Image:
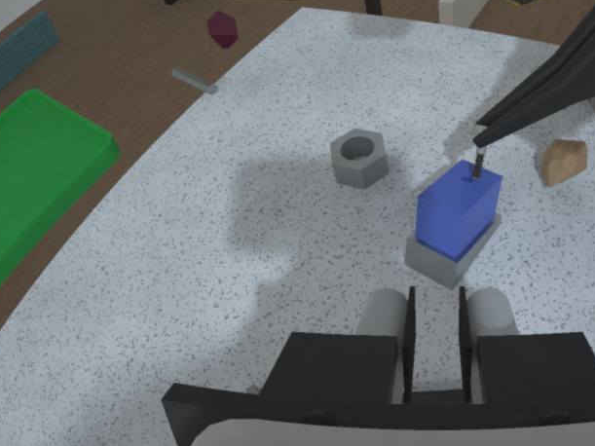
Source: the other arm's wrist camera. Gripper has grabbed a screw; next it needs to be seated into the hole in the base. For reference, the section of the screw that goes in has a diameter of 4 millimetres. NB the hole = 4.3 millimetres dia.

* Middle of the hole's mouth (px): (467, 178)
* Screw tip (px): (475, 178)
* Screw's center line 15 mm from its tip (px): (483, 140)
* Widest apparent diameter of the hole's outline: 11 px
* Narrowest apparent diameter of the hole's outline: 6 px
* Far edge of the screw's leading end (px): (475, 178)
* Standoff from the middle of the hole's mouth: 1 mm
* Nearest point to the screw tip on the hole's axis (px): (467, 176)
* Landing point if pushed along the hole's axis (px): (475, 180)
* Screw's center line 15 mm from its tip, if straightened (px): (481, 145)
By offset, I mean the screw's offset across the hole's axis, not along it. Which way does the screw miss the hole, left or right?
right
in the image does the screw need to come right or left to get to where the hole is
left
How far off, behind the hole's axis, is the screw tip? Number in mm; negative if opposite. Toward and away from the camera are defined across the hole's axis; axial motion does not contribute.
-1
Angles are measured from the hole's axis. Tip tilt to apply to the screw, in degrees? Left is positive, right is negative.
-2°
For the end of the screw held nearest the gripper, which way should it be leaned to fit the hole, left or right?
left
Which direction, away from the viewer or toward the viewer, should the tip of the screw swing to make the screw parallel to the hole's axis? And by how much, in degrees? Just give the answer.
Away, 31 degrees
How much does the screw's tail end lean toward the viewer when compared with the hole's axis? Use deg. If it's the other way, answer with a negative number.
-31
